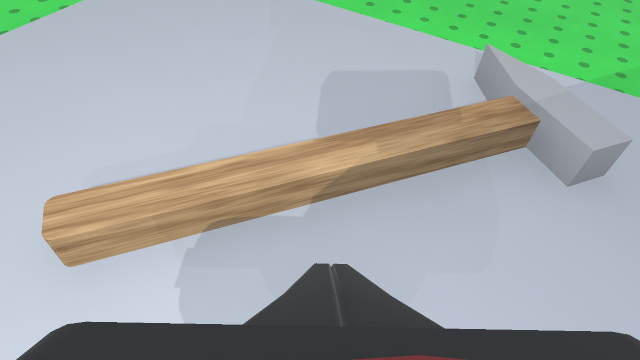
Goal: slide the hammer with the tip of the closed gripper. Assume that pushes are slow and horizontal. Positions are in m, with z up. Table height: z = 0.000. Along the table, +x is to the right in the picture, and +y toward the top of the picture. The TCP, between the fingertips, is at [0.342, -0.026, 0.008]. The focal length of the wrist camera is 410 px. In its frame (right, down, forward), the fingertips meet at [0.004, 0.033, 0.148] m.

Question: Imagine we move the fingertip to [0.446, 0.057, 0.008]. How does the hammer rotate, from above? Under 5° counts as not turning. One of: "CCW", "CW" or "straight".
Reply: straight

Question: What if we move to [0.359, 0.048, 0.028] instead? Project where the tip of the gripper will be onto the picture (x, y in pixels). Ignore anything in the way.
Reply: [368, 104]

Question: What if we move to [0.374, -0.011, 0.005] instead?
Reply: [412, 244]
